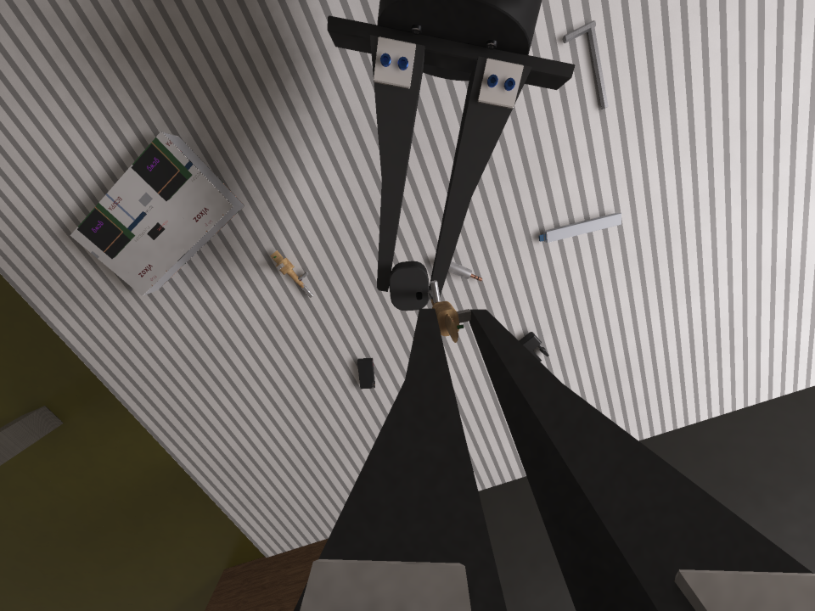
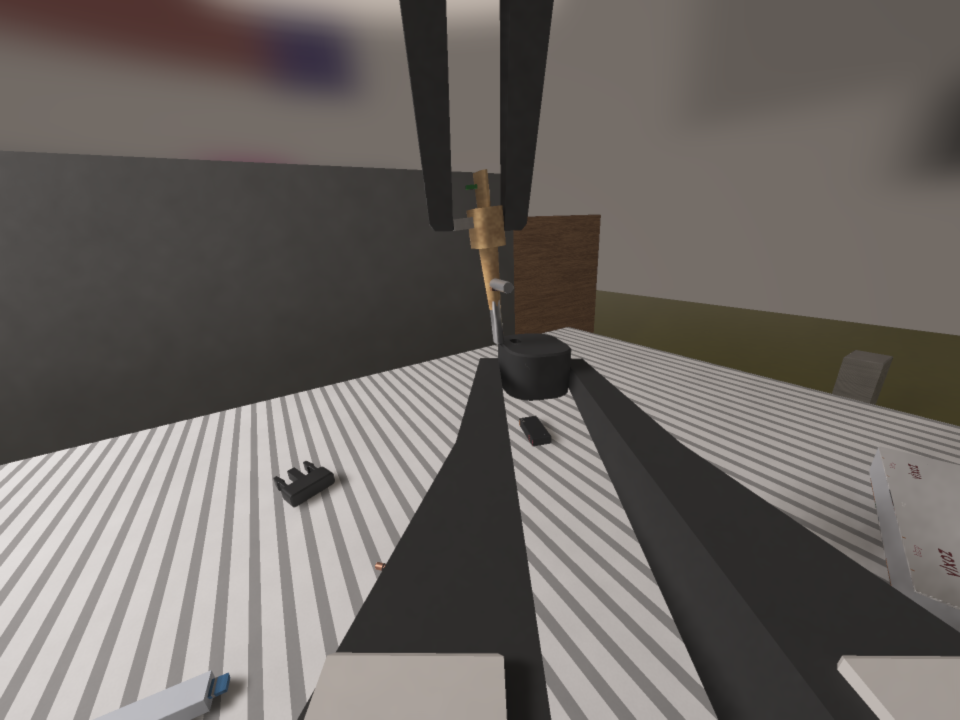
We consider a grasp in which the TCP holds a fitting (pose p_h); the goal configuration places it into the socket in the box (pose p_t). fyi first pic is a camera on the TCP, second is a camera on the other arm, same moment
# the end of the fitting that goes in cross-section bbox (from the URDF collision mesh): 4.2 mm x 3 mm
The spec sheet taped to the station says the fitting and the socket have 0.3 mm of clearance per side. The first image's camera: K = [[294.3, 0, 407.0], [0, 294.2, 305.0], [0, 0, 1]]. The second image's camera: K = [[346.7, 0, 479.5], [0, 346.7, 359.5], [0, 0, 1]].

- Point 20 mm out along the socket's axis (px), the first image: (419, 308)
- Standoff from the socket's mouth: 0 mm

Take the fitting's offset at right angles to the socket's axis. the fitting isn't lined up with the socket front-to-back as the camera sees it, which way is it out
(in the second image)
forward, toward the camera
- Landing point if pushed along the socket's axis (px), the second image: (498, 342)

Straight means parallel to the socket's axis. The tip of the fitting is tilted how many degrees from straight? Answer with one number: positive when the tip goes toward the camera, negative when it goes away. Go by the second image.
-3°

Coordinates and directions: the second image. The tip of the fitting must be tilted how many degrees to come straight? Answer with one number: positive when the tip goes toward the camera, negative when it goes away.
+3°
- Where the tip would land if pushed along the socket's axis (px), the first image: (430, 293)
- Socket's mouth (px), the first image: (419, 295)
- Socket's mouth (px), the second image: (515, 340)
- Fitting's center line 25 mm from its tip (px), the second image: (490, 270)

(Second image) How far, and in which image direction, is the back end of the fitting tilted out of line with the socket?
6° to the left

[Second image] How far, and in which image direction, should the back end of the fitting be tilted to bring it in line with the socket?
6° to the right
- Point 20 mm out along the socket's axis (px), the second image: (516, 284)

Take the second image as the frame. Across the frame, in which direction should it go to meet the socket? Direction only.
right

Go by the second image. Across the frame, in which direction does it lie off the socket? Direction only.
left
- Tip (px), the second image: (498, 342)

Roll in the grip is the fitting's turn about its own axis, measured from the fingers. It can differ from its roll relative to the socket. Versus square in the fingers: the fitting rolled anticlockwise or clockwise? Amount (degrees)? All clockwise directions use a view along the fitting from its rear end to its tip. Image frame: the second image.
Can't tell exactly from this view: somewhere between 0° and 33° anticlockwise. A closer look or another angle would help.
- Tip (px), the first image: (430, 293)
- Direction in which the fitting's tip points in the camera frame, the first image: [-0.10, -0.32, 0.94]
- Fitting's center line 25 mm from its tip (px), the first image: (439, 308)

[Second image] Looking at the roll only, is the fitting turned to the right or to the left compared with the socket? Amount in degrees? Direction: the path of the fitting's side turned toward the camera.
Unclear from this view: probably between 21° left and 13° right. A closer look or another angle would help.
